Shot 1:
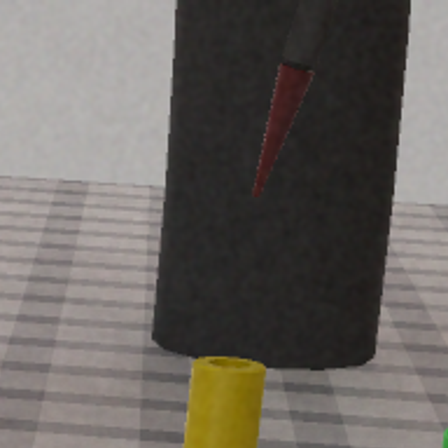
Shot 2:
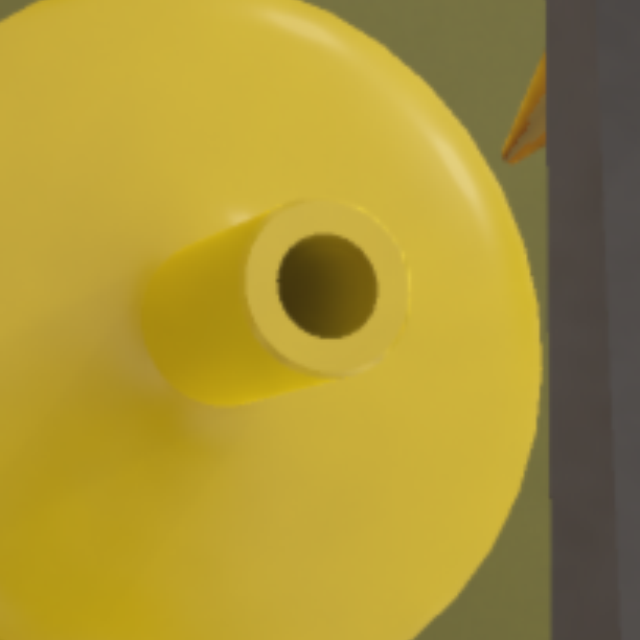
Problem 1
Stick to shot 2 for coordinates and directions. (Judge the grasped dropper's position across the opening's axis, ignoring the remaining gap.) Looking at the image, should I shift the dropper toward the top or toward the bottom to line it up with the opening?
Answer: Shift it toward the bottom of the image.

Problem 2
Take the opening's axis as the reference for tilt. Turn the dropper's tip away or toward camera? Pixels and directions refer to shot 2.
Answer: toward

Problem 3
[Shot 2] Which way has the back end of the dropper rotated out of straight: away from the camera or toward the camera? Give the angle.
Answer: Toward the camera, 7°

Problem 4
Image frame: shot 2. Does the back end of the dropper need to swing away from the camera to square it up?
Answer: Yes

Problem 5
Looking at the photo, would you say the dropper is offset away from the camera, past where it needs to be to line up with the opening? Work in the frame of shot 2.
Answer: Yes

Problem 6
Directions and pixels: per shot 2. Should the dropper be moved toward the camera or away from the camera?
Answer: toward the camera

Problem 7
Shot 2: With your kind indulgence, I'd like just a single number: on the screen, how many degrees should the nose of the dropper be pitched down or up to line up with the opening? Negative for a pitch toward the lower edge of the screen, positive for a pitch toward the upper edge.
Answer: +9°

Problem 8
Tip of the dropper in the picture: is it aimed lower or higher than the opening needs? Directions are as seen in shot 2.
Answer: lower
